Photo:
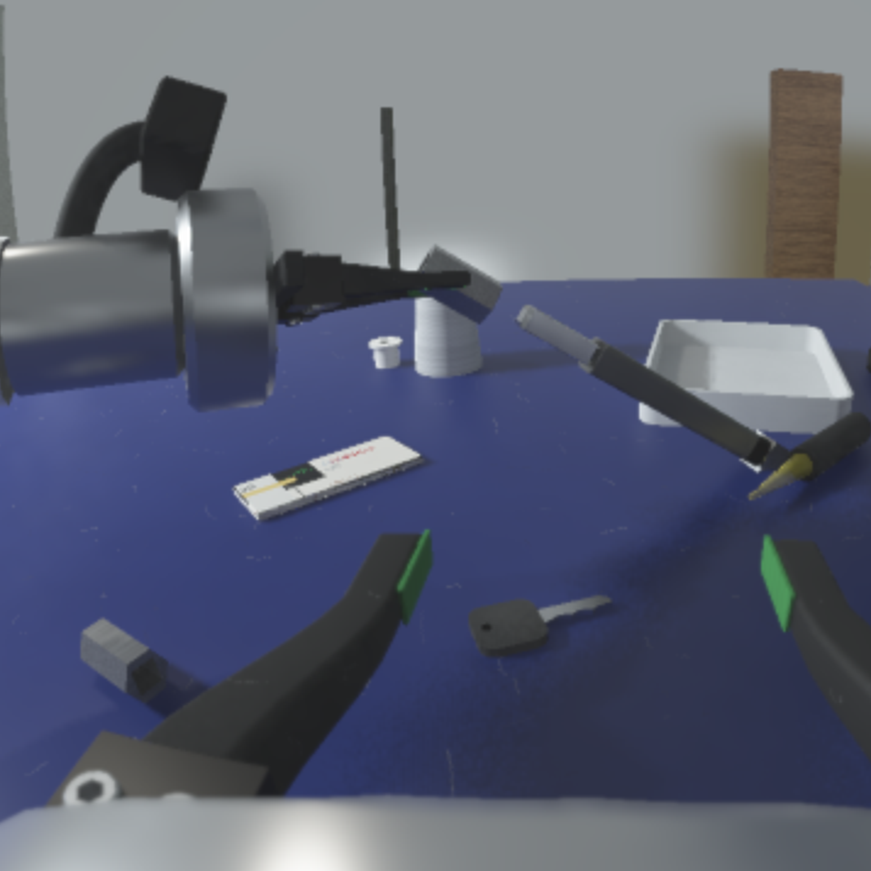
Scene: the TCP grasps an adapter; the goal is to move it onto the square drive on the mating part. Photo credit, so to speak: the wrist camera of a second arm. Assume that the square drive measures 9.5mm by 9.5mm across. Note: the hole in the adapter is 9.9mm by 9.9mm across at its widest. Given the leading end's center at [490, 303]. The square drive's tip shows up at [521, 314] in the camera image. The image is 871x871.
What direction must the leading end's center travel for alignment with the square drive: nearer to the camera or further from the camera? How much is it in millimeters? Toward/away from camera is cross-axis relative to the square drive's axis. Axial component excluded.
Can't tell exactly from this view: probably between 8.0 mm nearer and 3.0 mm further. I'd look again from closer, or from another side.
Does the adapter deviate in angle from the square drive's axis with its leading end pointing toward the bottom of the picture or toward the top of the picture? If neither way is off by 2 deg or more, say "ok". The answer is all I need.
ok
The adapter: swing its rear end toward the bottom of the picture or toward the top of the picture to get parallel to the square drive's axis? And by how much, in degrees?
0 deg
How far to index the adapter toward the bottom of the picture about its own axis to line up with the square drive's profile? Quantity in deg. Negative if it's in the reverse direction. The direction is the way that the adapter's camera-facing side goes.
-8
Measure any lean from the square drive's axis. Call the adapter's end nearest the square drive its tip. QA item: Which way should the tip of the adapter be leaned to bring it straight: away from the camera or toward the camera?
The tip should be leaned 7° away from the camera.
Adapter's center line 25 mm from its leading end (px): [433, 271]
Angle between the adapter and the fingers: 34 deg
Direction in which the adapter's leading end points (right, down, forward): [0.81, 0.44, 0.39]
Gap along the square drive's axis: 13.5 mm
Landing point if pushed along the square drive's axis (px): [518, 319]
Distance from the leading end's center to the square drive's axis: 2.2 mm
